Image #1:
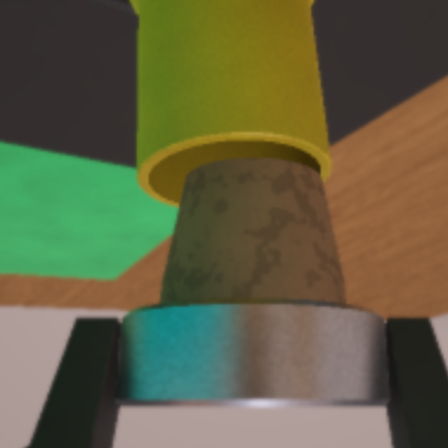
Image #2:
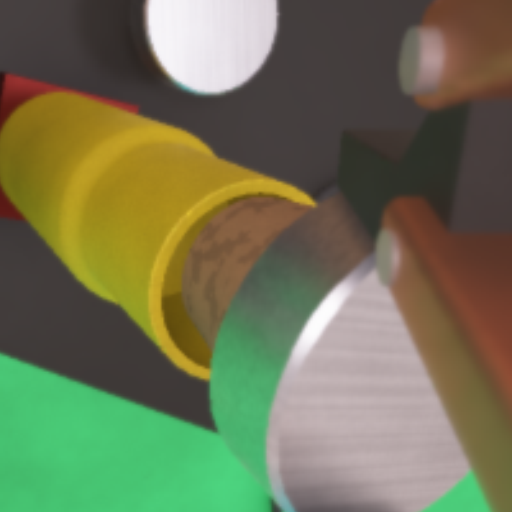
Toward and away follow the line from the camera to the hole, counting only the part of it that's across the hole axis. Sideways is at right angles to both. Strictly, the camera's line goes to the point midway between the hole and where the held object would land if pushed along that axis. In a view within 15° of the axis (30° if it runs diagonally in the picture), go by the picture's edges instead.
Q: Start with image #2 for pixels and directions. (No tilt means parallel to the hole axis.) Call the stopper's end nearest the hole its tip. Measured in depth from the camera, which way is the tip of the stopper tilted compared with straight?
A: Toward the camera

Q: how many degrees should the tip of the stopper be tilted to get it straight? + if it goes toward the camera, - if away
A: -5.3°

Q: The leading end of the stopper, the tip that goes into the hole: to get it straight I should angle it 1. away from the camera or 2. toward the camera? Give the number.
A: 1

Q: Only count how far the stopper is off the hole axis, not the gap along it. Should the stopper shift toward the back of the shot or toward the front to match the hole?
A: Toward the back

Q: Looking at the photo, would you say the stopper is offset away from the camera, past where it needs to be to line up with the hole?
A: No

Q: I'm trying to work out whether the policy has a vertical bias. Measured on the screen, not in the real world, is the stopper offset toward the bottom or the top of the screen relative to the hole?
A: Top
